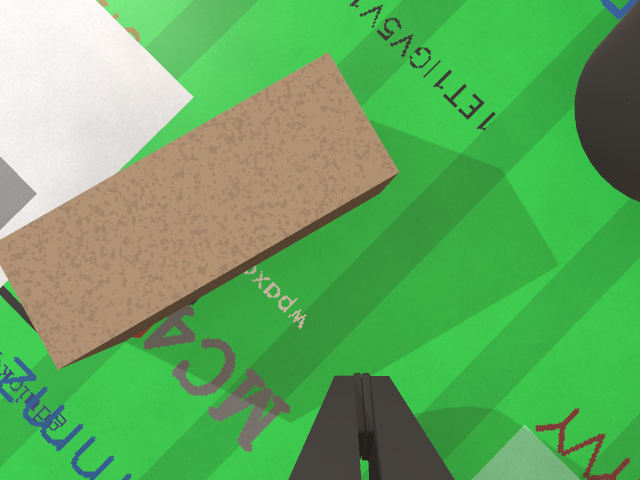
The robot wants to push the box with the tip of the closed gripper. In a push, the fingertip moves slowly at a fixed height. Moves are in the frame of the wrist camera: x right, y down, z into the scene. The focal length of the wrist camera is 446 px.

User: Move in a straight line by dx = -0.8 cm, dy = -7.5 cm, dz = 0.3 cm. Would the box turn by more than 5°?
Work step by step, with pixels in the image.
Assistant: The push goes from (359, 389) to (327, 98).
In the image, it goes mostly up.
The center of mass is at (212, 215).
The push's line passes right of the center of mass.
Pushing up, right of the center of mass, turns it counterclockwise.
Answer: Yes
